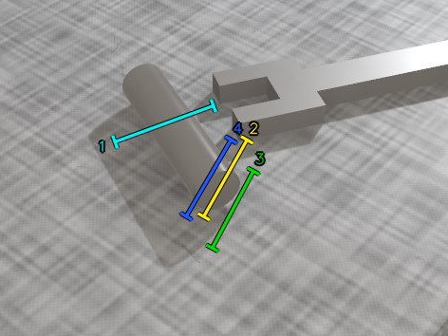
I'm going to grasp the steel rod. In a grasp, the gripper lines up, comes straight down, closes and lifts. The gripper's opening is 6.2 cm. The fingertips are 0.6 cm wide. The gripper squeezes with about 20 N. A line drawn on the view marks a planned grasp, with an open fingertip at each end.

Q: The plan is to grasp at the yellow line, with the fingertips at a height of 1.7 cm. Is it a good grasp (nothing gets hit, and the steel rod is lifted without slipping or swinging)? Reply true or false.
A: false
